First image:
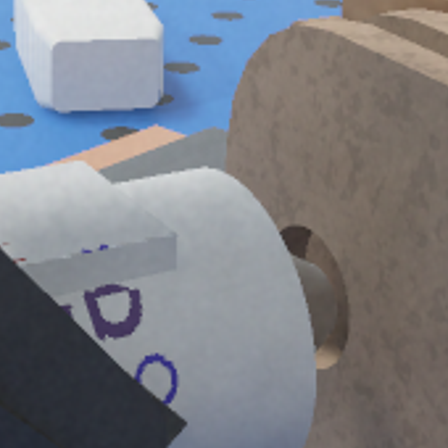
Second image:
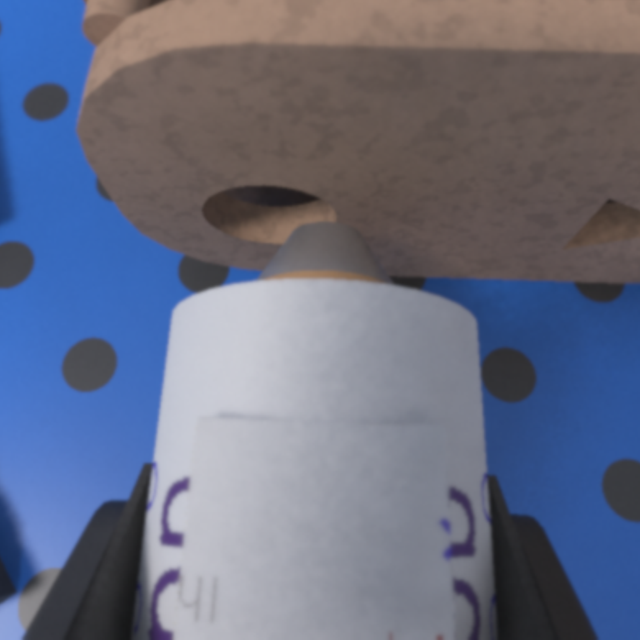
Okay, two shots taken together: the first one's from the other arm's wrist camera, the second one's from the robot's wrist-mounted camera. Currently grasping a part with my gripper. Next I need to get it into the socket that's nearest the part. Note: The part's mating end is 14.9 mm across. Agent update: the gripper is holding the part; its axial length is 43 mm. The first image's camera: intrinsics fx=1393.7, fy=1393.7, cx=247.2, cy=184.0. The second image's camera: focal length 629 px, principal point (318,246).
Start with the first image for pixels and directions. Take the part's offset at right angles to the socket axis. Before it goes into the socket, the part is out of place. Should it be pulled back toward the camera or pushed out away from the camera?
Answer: Pushed out
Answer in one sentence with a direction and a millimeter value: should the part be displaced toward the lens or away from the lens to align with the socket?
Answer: It should be displaced 7.6 mm away from the lens.
